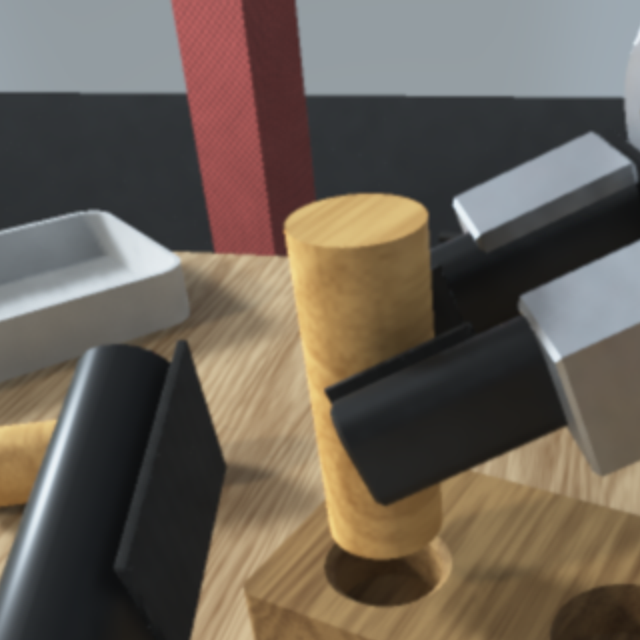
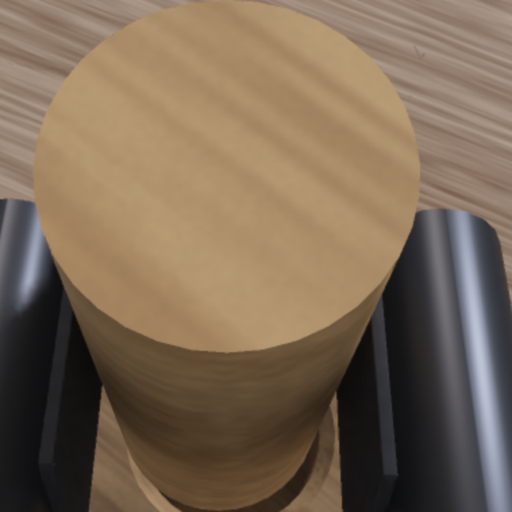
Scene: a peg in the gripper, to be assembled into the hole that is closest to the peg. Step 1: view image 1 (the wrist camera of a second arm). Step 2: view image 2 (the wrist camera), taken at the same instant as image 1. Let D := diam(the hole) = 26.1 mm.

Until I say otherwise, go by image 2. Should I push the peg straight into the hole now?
Not yet. Move the peg 2.1 mm right. Then guide it straight in.
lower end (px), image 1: (386, 521)
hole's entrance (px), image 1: (388, 562)
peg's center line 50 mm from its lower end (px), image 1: (366, 317)
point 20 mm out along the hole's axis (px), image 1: (383, 494)
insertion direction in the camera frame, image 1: [0.04, 0.80, 0.60]
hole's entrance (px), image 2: (230, 433)
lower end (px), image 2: (218, 413)
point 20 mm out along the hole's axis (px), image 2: (235, 403)
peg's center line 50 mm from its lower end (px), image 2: (222, 273)
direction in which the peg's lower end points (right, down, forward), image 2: [0.03, 0.28, 0.96]
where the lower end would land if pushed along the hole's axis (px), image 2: (215, 433)
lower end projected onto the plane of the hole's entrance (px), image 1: (389, 567)
